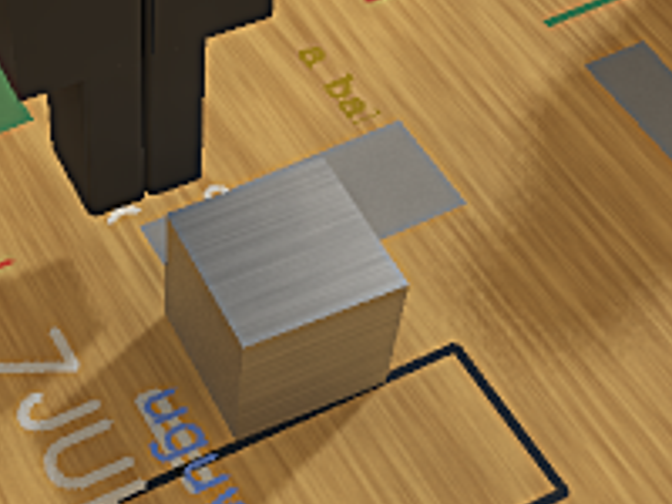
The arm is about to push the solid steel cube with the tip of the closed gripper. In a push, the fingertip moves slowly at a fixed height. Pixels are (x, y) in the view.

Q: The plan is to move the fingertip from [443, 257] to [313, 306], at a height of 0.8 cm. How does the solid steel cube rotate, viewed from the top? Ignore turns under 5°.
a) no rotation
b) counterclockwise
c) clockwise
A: a
